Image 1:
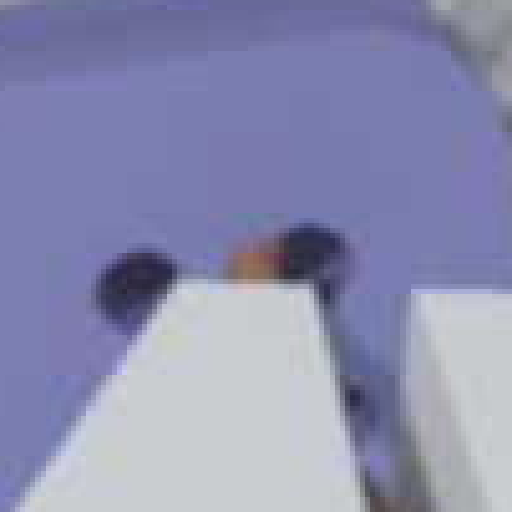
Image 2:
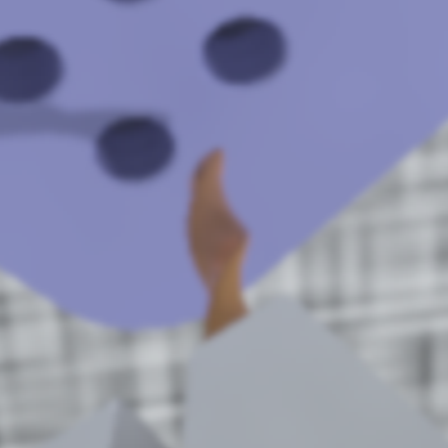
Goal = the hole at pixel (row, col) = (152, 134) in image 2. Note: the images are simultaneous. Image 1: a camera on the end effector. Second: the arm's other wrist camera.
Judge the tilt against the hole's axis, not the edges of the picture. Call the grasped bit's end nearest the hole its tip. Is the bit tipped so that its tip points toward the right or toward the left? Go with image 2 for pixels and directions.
Its tip points toward the right.
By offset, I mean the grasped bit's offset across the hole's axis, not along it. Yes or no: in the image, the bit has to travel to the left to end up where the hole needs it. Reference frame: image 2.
Yes
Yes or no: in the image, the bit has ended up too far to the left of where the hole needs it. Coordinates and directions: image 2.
No
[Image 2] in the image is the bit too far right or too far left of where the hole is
too far right
